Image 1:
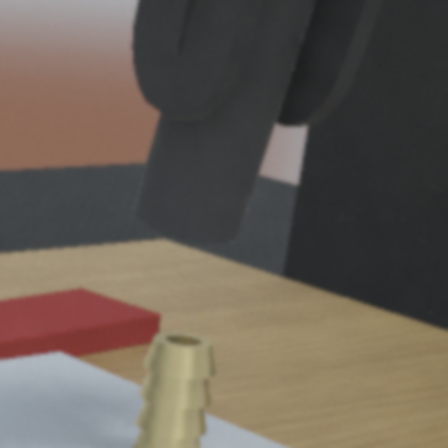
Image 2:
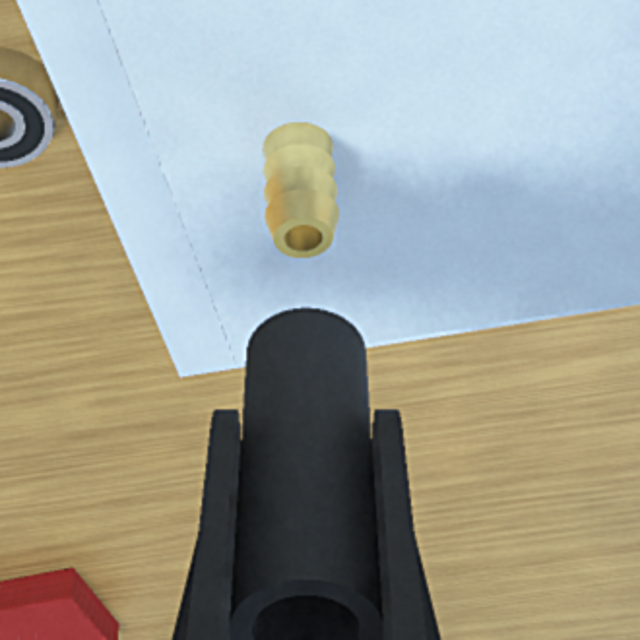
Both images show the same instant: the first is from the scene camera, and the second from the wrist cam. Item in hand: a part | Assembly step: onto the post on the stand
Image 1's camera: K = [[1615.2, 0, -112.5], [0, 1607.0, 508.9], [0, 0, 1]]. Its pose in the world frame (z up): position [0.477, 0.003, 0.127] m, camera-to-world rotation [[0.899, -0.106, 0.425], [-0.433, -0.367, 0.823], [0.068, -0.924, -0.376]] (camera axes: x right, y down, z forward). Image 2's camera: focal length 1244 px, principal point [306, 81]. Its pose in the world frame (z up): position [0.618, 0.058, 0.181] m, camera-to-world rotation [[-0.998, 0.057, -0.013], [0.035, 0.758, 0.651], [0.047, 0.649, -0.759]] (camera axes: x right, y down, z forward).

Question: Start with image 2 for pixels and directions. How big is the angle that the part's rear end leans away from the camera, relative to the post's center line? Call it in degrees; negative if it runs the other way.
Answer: -11
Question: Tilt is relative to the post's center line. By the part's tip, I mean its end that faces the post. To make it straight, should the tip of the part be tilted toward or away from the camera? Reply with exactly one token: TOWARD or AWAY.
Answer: TOWARD
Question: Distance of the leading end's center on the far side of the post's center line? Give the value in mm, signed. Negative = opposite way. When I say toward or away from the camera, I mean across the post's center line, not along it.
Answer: 4.1
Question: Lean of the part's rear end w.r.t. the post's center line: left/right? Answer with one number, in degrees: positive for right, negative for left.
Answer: -2
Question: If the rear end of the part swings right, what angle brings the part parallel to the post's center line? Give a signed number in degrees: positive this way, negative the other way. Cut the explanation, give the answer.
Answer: 2
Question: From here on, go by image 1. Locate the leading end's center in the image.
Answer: [185, 222]
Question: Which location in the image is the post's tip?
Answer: [183, 340]
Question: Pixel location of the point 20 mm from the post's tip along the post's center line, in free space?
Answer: [202, 204]
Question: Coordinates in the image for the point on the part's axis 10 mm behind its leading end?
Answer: [205, 157]
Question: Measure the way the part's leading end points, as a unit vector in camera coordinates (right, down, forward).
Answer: [-0.19, 0.84, 0.51]
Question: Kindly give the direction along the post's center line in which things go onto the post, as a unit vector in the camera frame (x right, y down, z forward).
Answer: [-0.07, 0.92, 0.38]
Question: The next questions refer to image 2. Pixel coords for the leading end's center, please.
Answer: [306, 353]
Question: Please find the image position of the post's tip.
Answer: [303, 238]
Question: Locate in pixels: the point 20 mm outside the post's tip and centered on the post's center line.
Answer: [310, 356]
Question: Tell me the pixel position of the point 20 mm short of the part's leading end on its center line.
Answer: [306, 469]
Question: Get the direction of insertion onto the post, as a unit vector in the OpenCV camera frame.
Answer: [-0.05, -0.65, 0.76]
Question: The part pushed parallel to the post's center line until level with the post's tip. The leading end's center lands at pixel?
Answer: [300, 258]
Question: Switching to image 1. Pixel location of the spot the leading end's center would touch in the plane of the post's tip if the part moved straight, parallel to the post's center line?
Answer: [170, 332]
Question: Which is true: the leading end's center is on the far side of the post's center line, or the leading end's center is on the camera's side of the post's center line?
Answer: far side
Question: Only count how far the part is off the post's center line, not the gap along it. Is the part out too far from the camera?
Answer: Yes
